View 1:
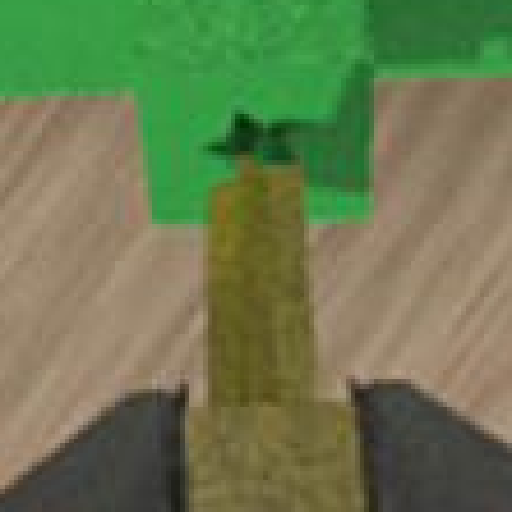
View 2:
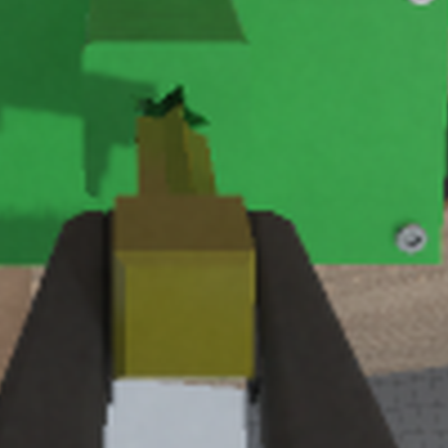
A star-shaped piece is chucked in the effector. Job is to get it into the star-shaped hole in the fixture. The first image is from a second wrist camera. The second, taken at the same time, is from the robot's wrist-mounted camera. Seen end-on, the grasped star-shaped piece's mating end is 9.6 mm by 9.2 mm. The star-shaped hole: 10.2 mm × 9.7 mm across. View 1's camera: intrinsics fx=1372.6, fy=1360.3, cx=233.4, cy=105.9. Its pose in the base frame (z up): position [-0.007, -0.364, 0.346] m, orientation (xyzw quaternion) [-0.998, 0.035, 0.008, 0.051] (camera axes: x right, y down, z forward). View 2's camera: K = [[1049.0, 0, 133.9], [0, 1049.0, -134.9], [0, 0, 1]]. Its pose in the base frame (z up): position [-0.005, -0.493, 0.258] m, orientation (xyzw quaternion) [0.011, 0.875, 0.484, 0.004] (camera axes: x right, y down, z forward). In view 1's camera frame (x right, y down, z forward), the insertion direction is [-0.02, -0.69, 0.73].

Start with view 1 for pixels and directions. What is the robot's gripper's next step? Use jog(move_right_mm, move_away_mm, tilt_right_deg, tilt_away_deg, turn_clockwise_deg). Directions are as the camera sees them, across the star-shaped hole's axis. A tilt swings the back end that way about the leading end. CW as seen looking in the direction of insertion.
jog(0.0, 0.1, 0, 0, 0)
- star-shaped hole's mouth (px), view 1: (256, 148)
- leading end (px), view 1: (258, 184)
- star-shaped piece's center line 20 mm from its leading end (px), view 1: (266, 356)
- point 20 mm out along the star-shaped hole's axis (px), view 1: (263, 310)
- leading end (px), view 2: (168, 136)
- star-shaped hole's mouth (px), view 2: (167, 121)
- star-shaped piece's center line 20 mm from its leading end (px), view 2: (174, 209)
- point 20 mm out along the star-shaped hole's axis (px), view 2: (173, 188)
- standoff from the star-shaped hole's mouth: 5 mm
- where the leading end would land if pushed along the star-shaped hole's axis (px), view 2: (167, 121)
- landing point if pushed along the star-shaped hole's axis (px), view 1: (256, 148)
